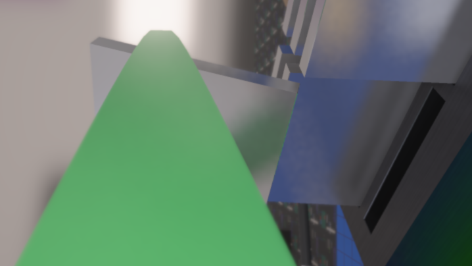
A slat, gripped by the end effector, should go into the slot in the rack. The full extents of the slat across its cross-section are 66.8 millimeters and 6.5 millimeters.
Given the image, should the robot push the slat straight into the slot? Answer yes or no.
No. Tilt the slat's tail end 15 degrees down in the image and 15 degrees towards the camera, pivoting on its leading end. Turn it 2 degrees clockwise, as seen from its tail end. Shift the slat 1.3 mm up in the image and 5.8 mm away from the camera. Then slide it straight in.
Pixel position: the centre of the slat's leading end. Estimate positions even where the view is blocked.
(277, 167)
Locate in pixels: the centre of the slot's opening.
(397, 169)
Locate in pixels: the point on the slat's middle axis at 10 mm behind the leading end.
(249, 158)
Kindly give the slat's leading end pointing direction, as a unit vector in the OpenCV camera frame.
[0.91, 0.25, -0.32]
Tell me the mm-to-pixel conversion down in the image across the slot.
2.8
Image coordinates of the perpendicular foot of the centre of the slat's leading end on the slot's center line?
(272, 163)
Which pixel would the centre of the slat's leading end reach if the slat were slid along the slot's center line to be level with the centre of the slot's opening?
(407, 173)
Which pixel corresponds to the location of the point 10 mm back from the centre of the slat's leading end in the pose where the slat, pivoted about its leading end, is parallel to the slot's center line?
(248, 166)
